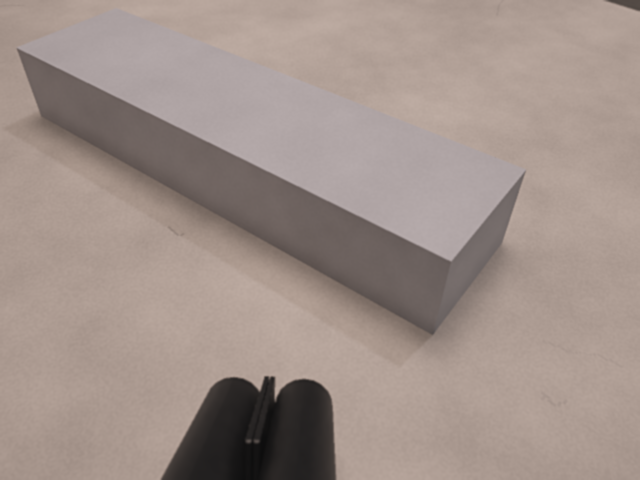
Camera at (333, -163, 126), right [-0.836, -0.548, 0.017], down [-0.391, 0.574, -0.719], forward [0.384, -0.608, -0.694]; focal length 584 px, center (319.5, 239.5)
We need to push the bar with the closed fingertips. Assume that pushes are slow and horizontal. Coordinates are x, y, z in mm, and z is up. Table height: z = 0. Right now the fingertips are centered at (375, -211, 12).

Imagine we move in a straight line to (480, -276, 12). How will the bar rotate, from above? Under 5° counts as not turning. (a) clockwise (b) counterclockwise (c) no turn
a

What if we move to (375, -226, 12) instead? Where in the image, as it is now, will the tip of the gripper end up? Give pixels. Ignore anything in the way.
(310, 370)
